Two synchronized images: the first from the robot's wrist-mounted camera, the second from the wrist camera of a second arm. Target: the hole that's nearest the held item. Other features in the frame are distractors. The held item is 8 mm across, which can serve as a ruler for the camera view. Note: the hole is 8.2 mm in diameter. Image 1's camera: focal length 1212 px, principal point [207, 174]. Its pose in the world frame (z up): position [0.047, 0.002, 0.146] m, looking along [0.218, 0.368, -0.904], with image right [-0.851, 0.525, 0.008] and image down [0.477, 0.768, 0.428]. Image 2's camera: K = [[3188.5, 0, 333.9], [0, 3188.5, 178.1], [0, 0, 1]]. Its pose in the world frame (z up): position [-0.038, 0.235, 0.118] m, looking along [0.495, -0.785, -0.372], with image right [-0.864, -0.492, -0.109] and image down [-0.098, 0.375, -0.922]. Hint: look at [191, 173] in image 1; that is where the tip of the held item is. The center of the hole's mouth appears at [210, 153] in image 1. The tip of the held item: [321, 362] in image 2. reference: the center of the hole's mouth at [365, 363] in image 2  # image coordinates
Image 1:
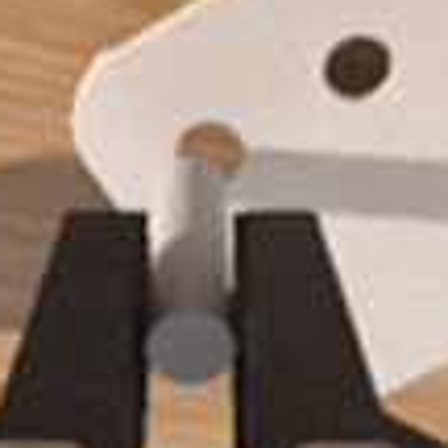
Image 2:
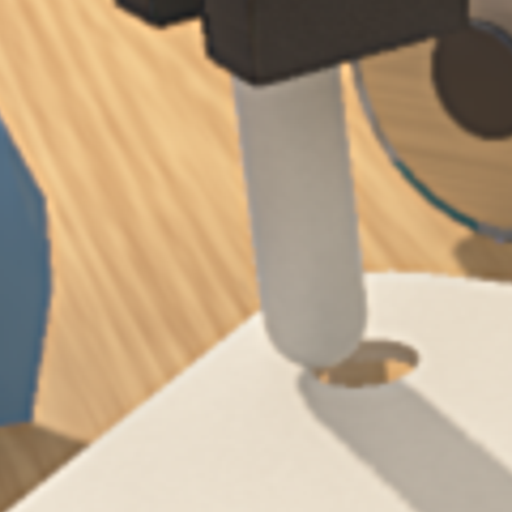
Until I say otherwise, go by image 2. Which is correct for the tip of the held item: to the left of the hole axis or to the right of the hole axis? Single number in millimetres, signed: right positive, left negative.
-3
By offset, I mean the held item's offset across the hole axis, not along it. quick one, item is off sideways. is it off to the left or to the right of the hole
to the left
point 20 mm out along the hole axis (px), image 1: [211, 233]
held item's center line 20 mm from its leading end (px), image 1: [191, 256]
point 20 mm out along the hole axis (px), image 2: [336, 113]
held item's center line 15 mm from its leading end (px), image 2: [298, 177]
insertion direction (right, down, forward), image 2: [0.11, 0.92, 0.37]
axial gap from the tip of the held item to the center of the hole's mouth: 0 mm
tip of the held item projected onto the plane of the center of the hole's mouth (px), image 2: [321, 363]
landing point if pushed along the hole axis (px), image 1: [191, 173]
